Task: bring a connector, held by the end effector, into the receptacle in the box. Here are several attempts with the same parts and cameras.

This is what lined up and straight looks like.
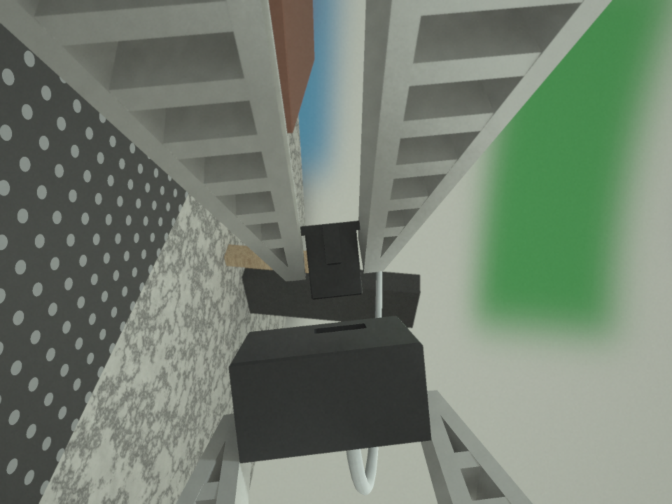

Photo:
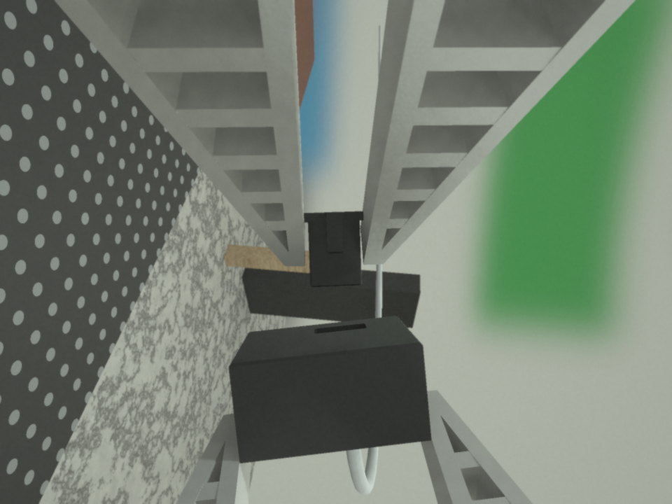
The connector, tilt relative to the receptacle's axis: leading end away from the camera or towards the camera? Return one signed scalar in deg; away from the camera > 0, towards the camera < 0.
0
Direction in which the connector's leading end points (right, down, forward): [0.04, 1.00, 0.07]
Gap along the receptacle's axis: 9.6 mm

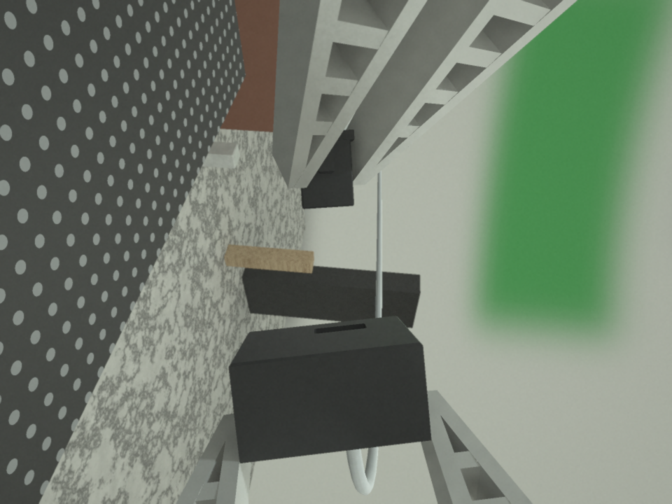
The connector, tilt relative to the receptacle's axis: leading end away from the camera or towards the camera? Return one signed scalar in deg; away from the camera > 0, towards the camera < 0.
2
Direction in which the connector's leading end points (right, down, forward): [0.06, 0.99, 0.10]
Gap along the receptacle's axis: 26.4 mm

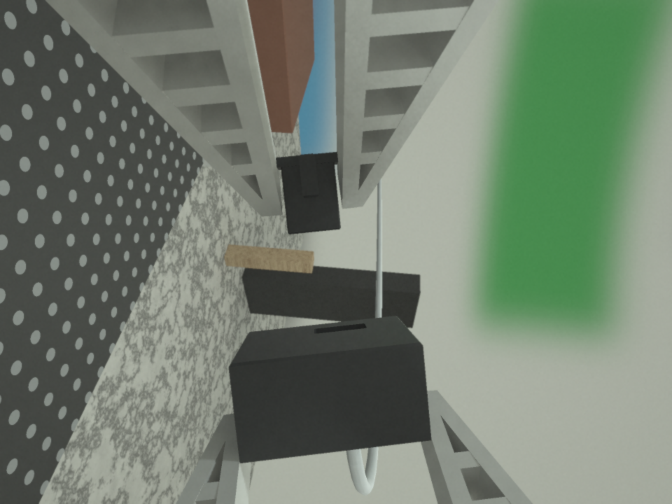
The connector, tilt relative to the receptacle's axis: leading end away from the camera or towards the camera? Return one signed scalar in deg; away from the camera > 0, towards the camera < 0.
0
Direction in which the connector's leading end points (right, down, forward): [0.10, 0.99, 0.07]
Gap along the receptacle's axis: 21.6 mm

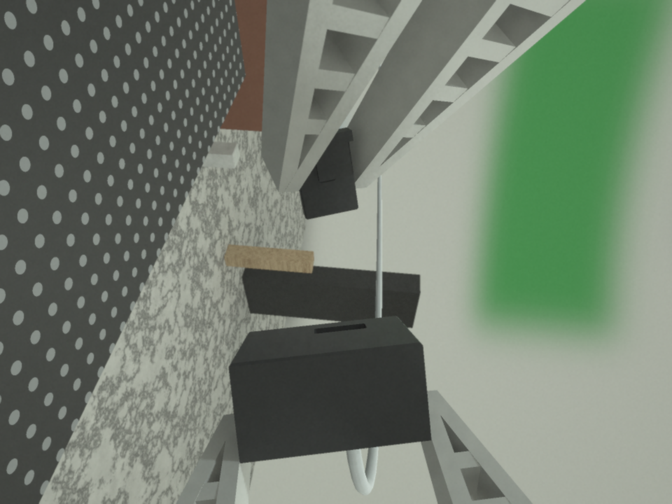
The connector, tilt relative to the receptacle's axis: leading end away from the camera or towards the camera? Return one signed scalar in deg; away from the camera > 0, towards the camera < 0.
19
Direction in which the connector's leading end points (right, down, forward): [0.16, 0.91, 0.38]
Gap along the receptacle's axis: 25.3 mm

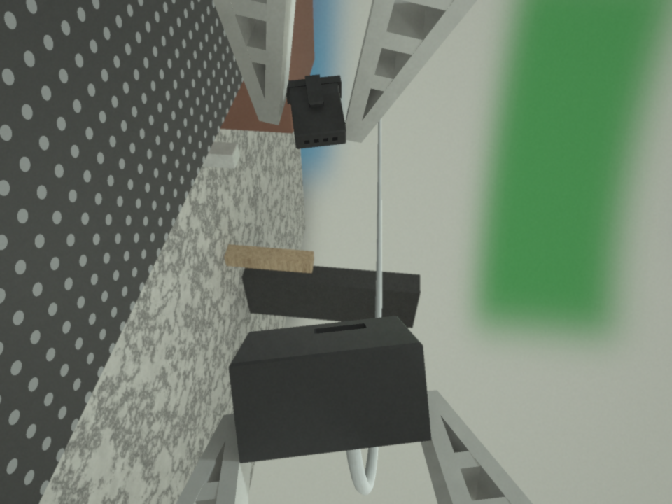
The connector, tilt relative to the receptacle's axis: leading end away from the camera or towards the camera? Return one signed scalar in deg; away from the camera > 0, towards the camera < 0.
-31
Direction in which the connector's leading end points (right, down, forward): [0.13, 0.88, -0.45]
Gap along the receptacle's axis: 40.6 mm

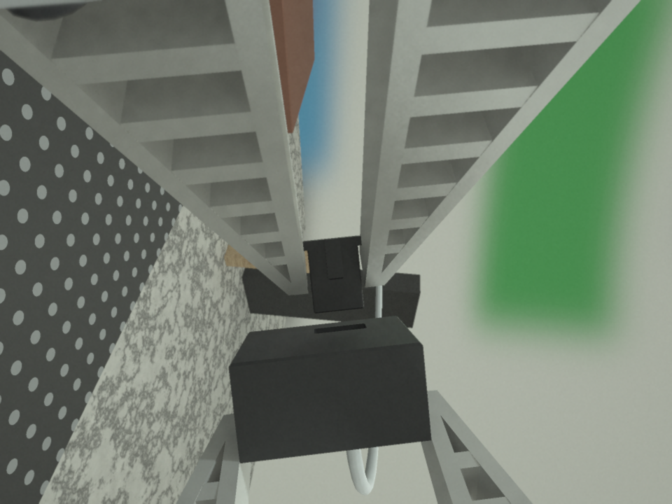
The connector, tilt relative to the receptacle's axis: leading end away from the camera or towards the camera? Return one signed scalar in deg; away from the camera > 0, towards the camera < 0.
0
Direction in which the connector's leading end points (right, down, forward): [0.10, 0.99, 0.07]
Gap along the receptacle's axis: 3.9 mm

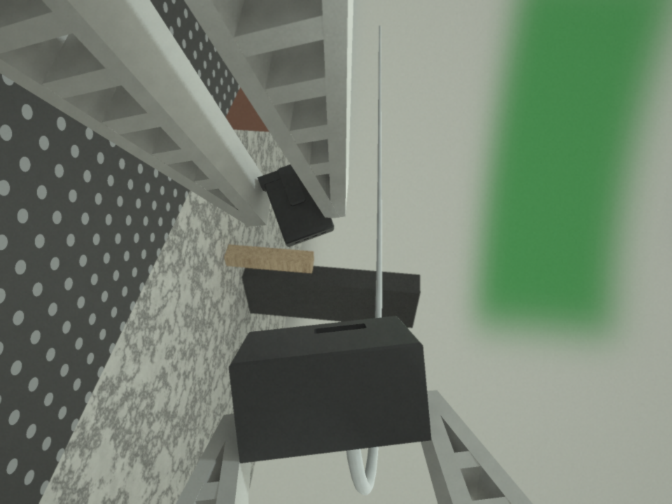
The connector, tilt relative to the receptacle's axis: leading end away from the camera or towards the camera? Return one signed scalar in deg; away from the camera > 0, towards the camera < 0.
-13
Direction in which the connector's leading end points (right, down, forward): [0.35, 0.93, -0.14]
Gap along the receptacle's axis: 20.4 mm
